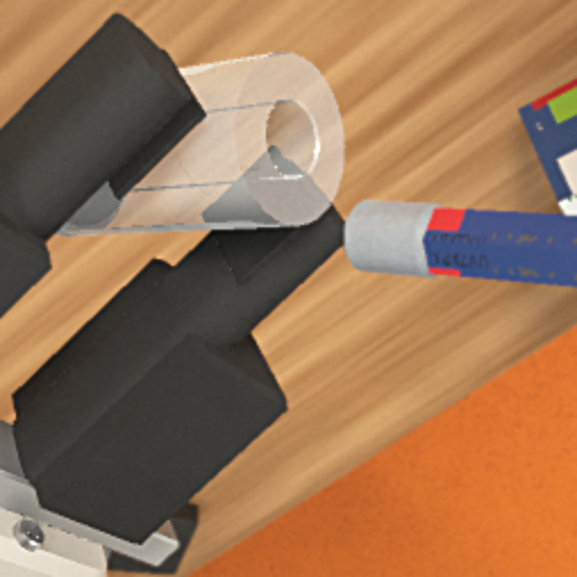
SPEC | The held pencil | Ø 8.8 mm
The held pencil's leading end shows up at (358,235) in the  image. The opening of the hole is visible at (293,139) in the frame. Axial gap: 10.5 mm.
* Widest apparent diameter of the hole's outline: 79 px
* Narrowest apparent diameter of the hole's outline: 49 px
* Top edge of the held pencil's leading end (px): (358,207)
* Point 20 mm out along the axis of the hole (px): (426,124)
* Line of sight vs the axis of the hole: 52°
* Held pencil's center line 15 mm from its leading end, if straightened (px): (466,231)
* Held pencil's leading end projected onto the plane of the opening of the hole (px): (291,238)
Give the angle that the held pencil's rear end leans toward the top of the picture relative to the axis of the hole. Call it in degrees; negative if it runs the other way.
-5
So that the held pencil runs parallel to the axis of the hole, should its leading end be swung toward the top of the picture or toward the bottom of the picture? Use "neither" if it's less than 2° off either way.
Down
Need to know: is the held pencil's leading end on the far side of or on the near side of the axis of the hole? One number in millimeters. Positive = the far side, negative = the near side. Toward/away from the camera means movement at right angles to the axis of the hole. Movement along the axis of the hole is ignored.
-2.0
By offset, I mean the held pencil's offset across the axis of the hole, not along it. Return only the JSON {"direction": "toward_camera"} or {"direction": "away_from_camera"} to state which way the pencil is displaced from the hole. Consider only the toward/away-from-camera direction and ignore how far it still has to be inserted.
{"direction": "toward_camera"}
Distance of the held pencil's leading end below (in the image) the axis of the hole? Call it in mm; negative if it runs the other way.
12.5
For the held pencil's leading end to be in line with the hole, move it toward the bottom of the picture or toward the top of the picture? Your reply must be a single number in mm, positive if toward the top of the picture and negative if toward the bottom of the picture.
12.5
